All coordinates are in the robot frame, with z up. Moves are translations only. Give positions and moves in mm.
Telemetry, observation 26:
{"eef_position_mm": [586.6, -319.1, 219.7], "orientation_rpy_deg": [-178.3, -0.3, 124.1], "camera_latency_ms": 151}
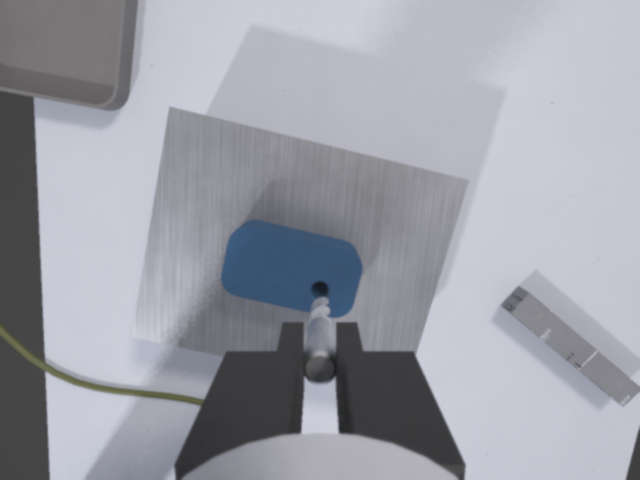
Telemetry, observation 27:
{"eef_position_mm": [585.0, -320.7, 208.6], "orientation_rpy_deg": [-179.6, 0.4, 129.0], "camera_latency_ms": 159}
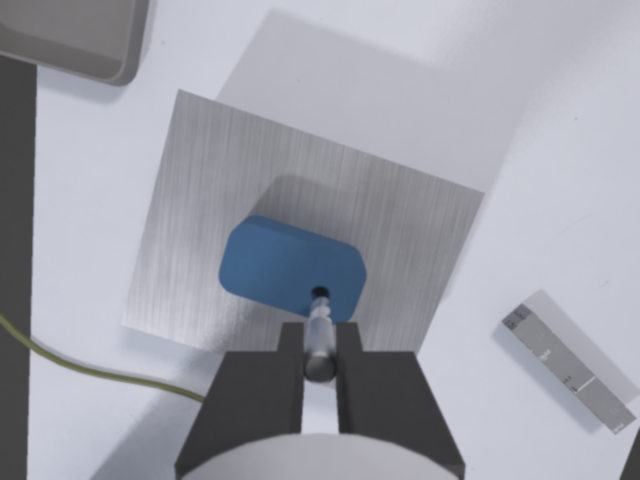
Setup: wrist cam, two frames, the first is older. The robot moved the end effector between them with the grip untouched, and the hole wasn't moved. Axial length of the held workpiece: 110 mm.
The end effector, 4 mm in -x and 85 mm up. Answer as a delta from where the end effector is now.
[-4.0, 0.0, 85.0]
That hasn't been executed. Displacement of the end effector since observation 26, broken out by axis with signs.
[-1.6, -1.6, -11.1]
